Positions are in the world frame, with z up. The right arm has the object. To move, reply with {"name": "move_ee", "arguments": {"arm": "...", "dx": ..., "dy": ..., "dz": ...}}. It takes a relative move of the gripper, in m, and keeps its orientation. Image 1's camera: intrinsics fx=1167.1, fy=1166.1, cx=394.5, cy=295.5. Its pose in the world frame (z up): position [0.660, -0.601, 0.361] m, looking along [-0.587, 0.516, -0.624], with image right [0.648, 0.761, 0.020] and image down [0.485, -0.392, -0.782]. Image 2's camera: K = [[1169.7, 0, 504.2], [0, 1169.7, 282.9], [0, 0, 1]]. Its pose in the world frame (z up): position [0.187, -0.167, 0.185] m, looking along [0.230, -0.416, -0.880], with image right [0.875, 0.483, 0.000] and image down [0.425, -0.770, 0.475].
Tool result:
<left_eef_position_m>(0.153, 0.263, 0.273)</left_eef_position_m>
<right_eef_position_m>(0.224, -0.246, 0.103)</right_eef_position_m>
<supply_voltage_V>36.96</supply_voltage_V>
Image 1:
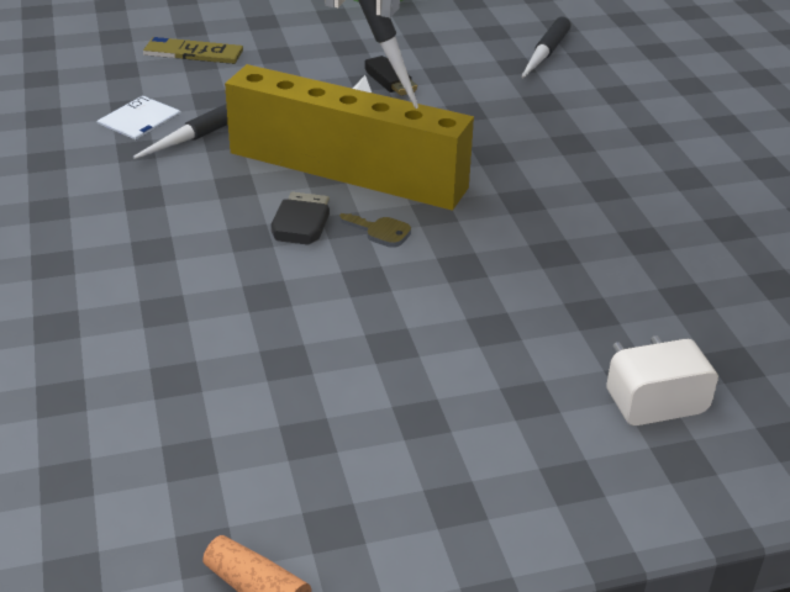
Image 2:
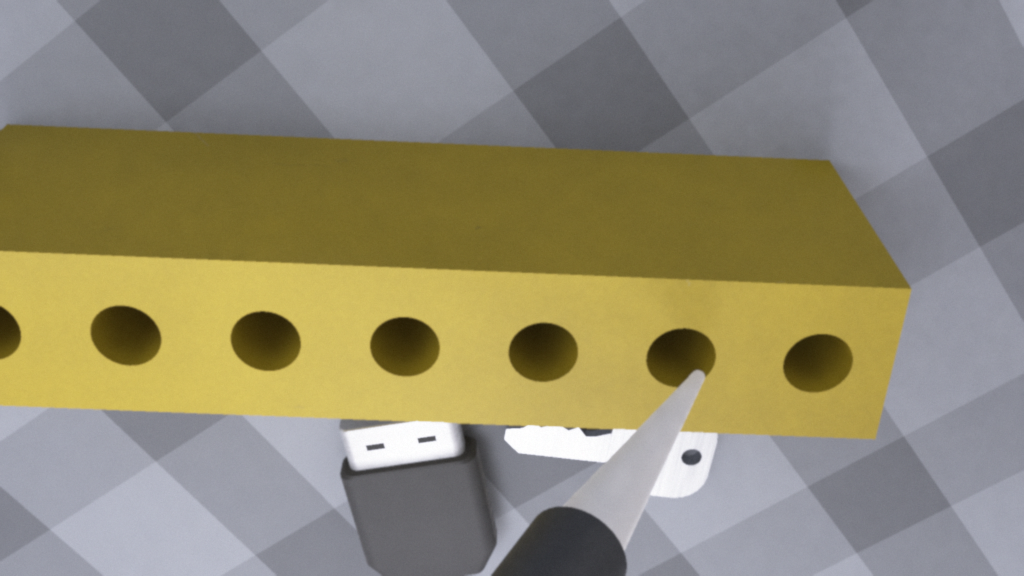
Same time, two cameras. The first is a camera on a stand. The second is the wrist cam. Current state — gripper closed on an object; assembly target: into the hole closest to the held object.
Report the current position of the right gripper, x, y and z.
(0.224, -0.246, 0.103)

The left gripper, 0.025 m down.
{"name": "move_ee", "arguments": {"arm": "left", "dx": 0.000, "dy": 0.000, "dz": -0.025}}

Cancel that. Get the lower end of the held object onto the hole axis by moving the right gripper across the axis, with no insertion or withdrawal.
{"name": "move_ee", "arguments": {"arm": "right", "dx": -0.002, "dy": -0.001, "dz": 0.000}}
